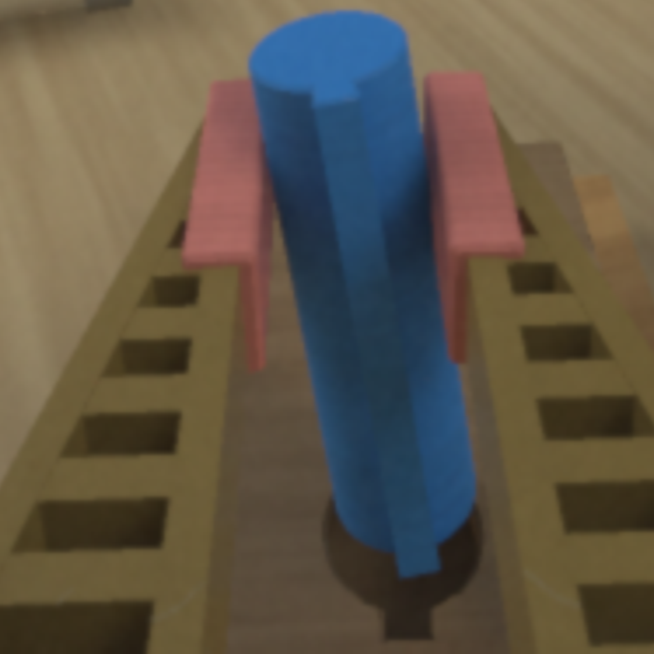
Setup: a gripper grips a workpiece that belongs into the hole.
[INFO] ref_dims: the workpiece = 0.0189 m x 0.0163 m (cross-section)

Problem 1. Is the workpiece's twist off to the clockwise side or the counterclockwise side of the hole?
counterclockwise
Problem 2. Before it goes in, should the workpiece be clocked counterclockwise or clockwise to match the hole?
clockwise
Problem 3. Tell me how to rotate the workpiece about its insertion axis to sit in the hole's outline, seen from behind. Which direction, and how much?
Clockwise, 5 degrees
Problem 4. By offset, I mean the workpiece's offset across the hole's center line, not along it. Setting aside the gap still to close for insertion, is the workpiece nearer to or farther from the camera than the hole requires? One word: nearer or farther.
farther
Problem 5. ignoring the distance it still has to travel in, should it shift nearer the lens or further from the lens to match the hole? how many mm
nearer the lens, 1.8 mm
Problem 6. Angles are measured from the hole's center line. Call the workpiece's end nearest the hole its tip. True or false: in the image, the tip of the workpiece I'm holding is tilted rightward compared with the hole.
True
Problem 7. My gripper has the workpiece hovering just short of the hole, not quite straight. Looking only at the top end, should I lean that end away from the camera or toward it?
Toward the camera.
